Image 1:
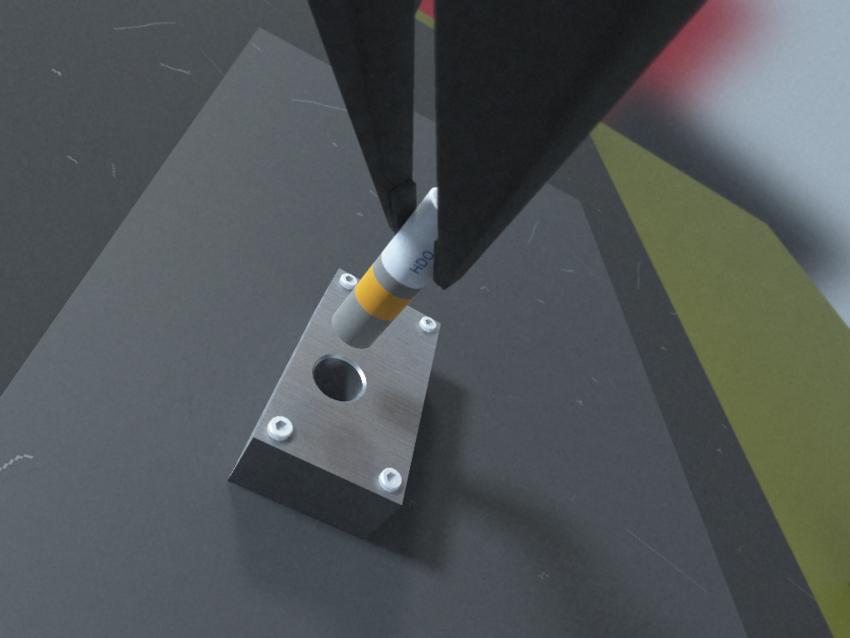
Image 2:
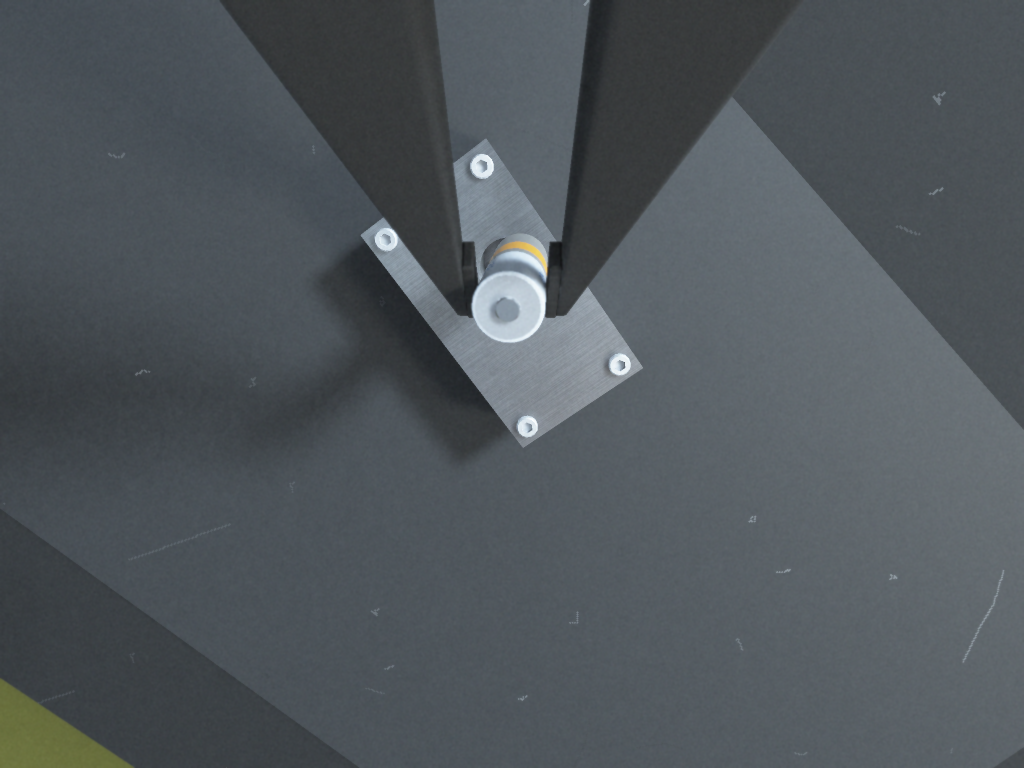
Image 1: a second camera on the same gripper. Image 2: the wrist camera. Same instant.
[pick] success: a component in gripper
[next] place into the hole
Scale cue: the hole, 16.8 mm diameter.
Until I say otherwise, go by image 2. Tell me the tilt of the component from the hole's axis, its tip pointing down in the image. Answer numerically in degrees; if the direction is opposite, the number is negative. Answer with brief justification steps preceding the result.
Tip at (520, 260)
50 mm back along its center line: (508, 308)
If it were straight, that would be at (522, 286)
The difference has a component of 21.5 px down in the image
At about 5.17 px/mm, that's 21.5 / 5.17 = 4.2 mm
Its tail end leans asin(4.2 / 50) = 5° that way, so its tip points up in the image
=> -5
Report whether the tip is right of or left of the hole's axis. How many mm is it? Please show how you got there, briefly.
Tip at (520, 260), hole at (508, 266)
Gap along the axis ≈ 22.4 mm
Pushed straight in, it lands at (519, 252)
Its miss has a component of 11.8 px right
Scale that way ≈ 3.35 px/mm
Offset = 11.8 / 3.35 = 3.5 mm
=> Right, 3.5 mm
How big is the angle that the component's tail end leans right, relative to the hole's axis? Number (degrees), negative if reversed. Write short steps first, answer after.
Tip at (520, 260)
50 mm back along its center line: (508, 308)
If it were straight, that would be at (522, 286)
The difference has a component of 14.8 px left
At about 5.18 px/mm, that's 14.8 / 5.18 = 2.9 mm
Its tail end leans asin(2.9 / 50) = 3° that way, so its tip points right
=> -3
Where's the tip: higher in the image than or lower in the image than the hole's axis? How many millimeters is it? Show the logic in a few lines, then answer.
Tip at (520, 260), hole at (508, 266)
Gap along the axis ≈ 22.4 mm
Pushed straight in, it lands at (519, 252)
Its miss has a component of 13.5 px up in the image
Scale that way ≈ 3.39 px/mm
Offset = 13.5 / 3.39 = 4.0 mm
=> Higher, 4.0 mm
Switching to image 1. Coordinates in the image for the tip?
(352, 329)
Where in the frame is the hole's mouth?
(339, 377)
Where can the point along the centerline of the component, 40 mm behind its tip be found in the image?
(431, 235)
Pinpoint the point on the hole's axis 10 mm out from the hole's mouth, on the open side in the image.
(352, 359)
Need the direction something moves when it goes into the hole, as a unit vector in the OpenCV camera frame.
[-0.49, 0.63, 0.61]
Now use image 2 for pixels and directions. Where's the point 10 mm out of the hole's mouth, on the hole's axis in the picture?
(507, 270)
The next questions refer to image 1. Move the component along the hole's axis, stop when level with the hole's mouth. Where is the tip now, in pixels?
(324, 372)
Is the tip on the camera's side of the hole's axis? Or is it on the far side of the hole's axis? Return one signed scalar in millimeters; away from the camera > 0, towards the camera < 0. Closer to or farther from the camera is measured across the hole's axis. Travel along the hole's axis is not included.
-2.0
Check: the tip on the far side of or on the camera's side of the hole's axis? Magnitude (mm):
Camera's side, 2.0 mm
